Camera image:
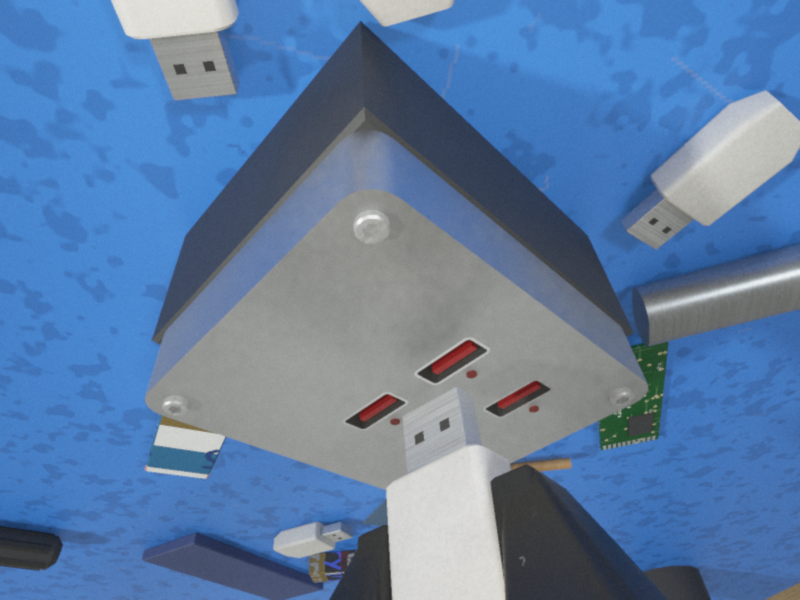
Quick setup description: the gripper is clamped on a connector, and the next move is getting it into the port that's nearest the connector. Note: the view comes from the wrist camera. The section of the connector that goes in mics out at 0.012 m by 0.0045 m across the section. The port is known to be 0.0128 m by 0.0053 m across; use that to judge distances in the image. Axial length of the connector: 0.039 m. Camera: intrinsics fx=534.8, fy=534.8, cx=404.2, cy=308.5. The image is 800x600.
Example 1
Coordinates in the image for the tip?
(436, 405)

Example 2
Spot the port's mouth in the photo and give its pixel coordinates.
(451, 362)

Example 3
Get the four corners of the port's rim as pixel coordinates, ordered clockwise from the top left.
(415, 373), (468, 338), (488, 350), (435, 384)

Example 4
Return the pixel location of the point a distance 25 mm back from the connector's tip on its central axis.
(458, 562)

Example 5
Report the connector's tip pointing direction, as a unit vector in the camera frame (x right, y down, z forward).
[-0.08, -0.73, 0.68]

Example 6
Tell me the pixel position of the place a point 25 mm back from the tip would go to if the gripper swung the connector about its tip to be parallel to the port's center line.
(457, 562)

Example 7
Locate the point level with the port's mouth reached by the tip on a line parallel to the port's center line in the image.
(431, 367)

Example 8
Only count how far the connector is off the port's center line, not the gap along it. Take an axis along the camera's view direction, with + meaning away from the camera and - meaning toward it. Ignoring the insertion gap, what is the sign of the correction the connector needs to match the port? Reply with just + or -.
-

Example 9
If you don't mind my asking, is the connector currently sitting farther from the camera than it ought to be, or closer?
farther

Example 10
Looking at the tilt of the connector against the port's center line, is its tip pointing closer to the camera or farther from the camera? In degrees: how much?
0 deg

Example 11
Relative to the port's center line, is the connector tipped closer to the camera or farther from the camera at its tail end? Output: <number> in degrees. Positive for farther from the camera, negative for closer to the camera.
0

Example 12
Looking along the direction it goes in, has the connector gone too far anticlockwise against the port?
No

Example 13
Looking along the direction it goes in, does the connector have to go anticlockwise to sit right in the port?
Yes

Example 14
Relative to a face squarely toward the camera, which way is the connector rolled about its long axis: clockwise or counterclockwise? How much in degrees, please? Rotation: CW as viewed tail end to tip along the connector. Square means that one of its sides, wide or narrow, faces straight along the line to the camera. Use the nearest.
counterclockwise, 36 deg

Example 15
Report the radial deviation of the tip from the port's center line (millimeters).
3.7 mm
